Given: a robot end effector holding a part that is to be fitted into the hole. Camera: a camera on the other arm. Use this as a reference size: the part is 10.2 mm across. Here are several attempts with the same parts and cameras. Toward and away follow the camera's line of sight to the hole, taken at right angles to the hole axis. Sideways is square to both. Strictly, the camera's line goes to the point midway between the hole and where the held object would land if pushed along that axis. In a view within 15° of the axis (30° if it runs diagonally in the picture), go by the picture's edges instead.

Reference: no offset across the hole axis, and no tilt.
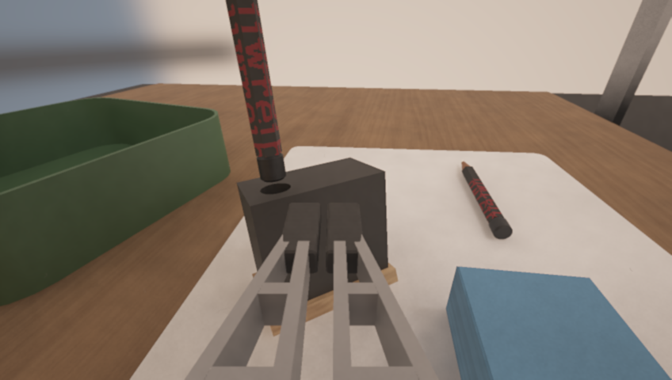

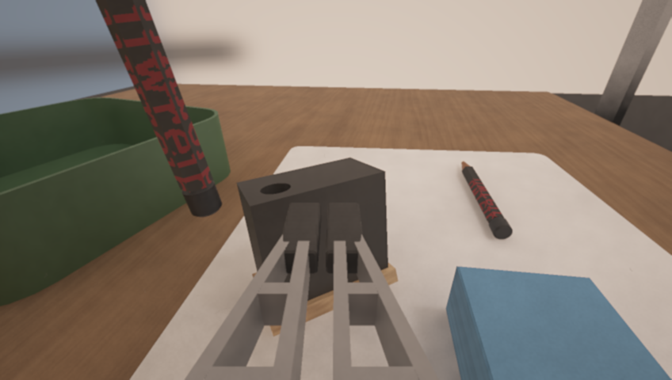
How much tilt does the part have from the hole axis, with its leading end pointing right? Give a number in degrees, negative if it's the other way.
4.6
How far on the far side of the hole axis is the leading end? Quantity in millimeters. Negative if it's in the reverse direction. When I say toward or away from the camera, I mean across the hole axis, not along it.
-10.2
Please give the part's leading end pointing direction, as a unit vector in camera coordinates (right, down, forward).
[0.12, 0.86, 0.50]

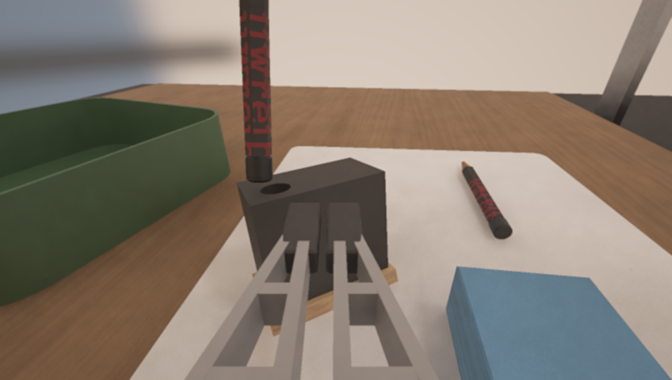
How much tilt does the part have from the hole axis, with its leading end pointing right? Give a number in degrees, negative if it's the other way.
-8.9
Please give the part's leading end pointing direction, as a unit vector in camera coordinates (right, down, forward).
[-0.03, 0.97, 0.23]

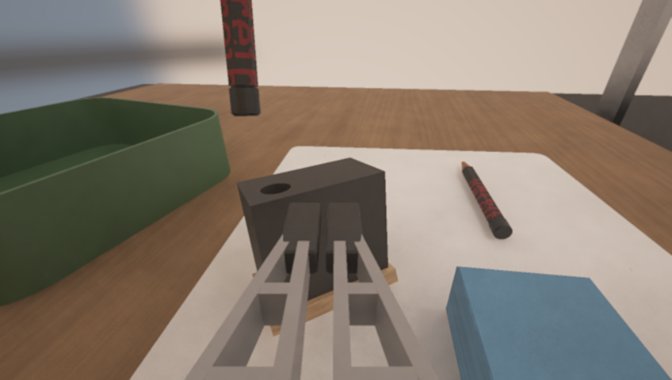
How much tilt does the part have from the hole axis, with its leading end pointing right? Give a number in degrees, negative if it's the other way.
-6.2
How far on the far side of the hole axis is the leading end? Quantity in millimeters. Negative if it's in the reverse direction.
-0.1
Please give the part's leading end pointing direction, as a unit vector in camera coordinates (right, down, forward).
[0.01, 0.97, 0.25]

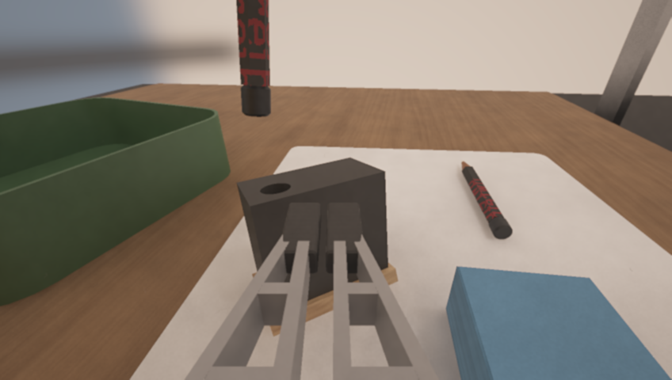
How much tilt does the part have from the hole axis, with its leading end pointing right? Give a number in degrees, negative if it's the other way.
-8.6
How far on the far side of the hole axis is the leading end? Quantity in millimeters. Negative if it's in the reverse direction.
-0.5
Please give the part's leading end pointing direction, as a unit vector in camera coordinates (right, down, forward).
[-0.07, 0.92, 0.38]

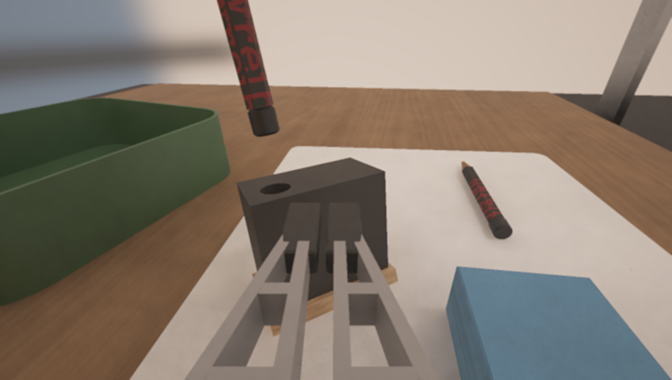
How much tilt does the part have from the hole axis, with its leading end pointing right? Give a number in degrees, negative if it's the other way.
4.5
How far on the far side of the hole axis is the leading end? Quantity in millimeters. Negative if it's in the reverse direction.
2.7
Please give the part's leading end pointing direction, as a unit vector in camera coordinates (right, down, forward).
[0.18, 0.92, 0.34]

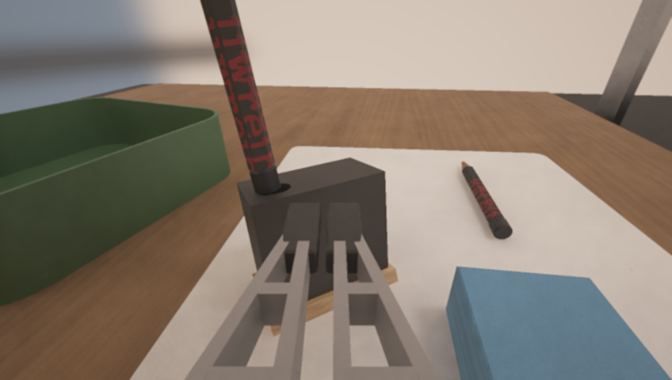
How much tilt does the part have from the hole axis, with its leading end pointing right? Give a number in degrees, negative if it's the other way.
3.7
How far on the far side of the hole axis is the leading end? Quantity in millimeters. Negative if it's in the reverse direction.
-2.4
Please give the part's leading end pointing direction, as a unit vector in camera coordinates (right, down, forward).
[0.14, 0.90, 0.42]

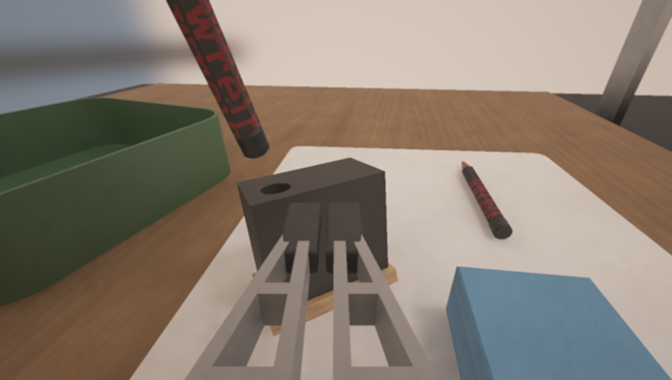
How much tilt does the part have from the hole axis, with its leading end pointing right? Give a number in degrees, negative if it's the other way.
11.3
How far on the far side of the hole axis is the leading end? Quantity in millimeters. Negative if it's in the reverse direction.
-1.1
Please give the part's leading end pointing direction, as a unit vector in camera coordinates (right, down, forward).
[0.18, 0.71, 0.68]
